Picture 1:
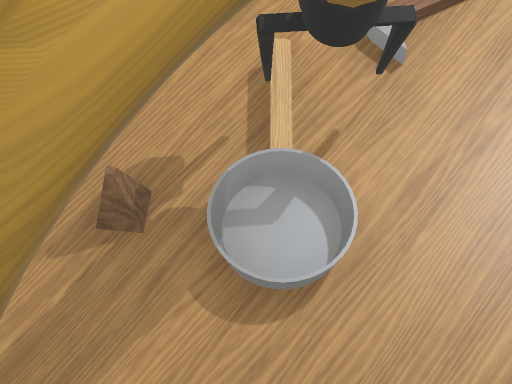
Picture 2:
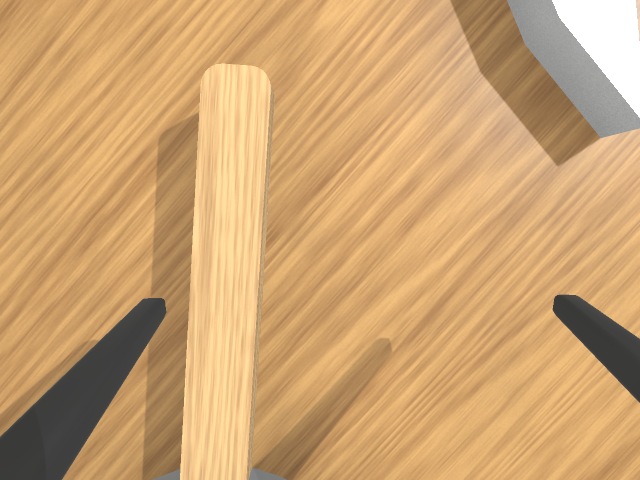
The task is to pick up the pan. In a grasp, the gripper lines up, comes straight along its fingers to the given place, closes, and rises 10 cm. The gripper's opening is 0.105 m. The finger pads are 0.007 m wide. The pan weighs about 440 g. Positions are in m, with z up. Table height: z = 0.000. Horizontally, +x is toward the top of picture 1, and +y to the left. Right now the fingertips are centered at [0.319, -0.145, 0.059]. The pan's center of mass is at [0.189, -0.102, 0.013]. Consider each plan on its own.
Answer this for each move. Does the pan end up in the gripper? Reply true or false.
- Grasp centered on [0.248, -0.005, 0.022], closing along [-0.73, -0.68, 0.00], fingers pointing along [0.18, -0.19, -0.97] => false
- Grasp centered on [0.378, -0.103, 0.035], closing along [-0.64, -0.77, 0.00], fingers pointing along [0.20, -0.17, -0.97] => false
